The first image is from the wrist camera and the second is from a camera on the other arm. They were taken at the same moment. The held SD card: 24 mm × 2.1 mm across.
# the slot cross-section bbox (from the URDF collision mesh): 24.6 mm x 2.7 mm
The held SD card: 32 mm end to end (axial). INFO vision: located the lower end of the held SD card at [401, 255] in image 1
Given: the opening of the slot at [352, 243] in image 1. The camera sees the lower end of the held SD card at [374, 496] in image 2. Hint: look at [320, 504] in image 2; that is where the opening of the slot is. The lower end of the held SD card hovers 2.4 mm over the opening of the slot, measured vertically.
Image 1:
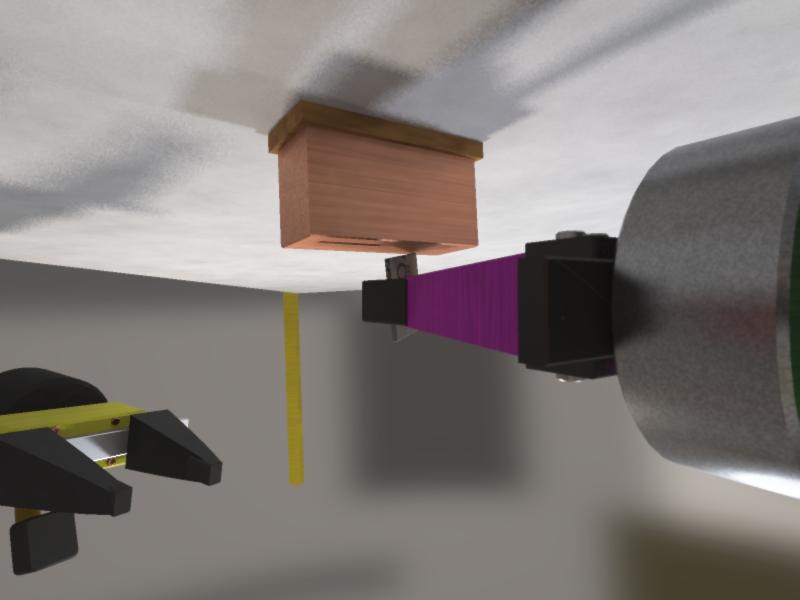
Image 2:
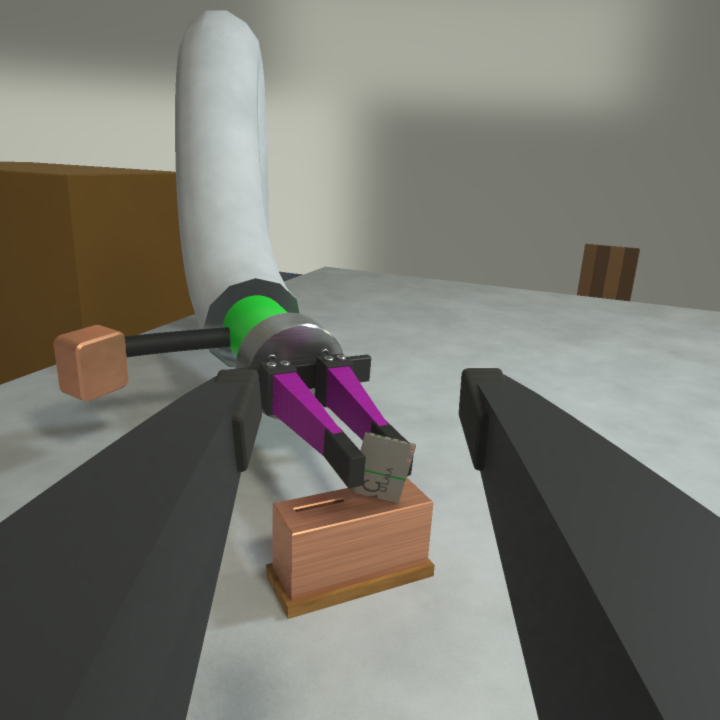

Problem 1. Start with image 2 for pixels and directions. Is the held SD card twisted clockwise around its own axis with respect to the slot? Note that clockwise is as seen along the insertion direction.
yes

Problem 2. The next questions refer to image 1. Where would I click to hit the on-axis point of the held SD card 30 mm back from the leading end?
[408, 329]

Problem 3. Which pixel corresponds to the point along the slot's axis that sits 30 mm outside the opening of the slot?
[355, 328]

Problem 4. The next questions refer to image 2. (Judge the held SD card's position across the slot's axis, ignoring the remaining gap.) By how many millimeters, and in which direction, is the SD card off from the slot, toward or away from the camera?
5.3 mm away from the camera

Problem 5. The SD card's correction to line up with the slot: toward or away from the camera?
Toward

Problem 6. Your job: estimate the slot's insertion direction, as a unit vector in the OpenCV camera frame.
[-0.05, 0.95, 0.32]

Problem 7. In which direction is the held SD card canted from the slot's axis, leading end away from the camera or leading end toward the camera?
away

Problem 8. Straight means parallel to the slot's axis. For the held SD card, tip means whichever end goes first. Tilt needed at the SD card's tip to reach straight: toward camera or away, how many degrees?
Toward, 3°

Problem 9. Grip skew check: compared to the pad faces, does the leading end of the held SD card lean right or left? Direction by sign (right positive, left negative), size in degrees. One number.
-9

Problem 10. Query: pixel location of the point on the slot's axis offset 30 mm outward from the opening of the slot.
[321, 447]

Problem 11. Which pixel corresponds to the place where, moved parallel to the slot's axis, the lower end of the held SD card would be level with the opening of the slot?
[373, 500]

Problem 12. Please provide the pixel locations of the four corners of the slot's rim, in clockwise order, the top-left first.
[294, 508], [342, 498], [345, 500], [296, 511]

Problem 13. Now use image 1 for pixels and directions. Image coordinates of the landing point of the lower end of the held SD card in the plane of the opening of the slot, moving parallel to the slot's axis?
[400, 249]

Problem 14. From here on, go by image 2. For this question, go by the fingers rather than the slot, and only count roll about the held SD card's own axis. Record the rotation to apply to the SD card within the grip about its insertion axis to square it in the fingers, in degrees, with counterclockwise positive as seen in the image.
+29°

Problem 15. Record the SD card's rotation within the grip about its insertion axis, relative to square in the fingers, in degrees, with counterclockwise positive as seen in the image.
-29°

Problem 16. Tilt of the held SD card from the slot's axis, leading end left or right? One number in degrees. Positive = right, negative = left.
-11

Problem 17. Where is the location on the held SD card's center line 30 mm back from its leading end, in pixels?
[389, 442]

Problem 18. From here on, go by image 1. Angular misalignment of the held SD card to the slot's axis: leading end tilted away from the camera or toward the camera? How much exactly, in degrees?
toward, 10°

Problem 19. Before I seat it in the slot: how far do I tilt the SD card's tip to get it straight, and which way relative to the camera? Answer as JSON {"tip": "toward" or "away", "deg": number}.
{"tip": "away", "deg": 10}
